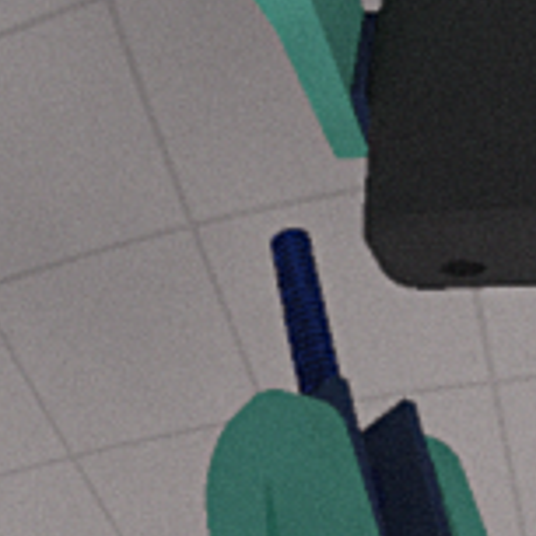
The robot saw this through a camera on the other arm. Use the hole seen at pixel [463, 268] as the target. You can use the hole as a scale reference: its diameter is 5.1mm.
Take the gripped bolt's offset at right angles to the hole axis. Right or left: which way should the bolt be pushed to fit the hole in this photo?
It should be pushed to the right.
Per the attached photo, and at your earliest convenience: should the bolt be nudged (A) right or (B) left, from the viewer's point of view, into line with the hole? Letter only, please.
A
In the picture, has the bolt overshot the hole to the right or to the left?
It has overshot to the left.
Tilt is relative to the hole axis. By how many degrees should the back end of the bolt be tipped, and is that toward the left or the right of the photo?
12°, toward the left.
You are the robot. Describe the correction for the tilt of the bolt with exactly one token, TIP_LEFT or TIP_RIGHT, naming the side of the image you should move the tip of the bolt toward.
TIP_RIGHT
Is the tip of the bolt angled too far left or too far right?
Too far left
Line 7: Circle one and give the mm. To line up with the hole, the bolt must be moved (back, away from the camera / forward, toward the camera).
Back, away from the camera, 12 mm
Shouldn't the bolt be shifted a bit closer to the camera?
No
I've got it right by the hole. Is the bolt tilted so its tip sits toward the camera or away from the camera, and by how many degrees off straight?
Tip away from the camera, 20°
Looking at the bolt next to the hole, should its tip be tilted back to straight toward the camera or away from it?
Its tip should be tilted back toward the camera.
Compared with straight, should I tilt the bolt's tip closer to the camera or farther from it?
Closer to the camera.
